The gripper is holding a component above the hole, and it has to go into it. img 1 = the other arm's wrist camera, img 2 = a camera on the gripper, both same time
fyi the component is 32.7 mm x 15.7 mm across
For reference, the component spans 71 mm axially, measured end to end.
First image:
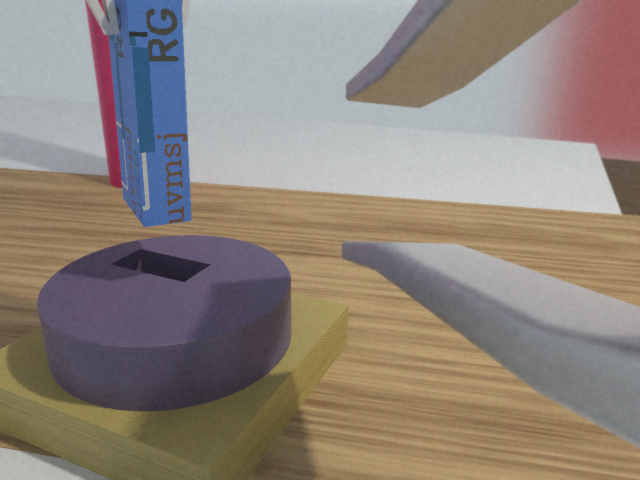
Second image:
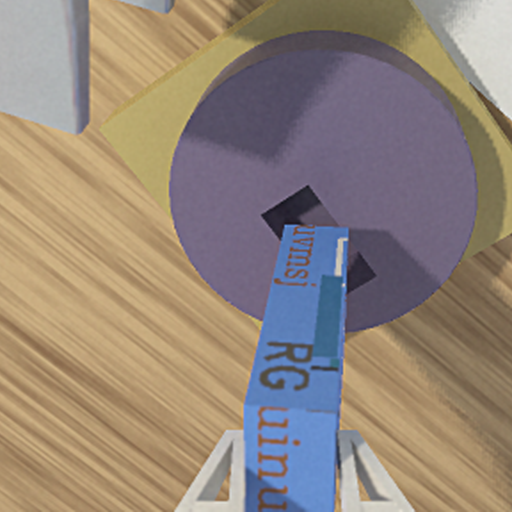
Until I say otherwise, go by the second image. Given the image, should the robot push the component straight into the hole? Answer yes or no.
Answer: No. Roll the component 36.4 degrees counterclockwise, as seen from its tail end. Then guide it straight in.
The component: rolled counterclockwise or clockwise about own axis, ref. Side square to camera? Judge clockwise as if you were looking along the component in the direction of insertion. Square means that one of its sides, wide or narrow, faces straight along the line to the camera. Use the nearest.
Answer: Counterclockwise
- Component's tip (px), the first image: [155, 209]
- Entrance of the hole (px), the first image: [160, 264]
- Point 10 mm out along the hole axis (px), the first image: [158, 239]
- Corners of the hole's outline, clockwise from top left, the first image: [110, 264], [140, 248], [211, 264], [184, 282]
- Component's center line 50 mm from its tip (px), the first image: [145, 61]
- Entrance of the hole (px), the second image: [319, 245]
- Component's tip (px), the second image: [315, 285]
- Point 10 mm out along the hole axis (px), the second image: [317, 263]
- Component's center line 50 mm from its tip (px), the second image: [298, 411]
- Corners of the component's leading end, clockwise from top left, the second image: [285, 224], [348, 227], [344, 343], [283, 339]
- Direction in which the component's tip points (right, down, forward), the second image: [0.10, -0.29, 0.95]
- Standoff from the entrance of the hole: 21 mm
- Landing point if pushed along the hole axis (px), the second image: [318, 246]
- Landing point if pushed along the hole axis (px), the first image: [161, 264]
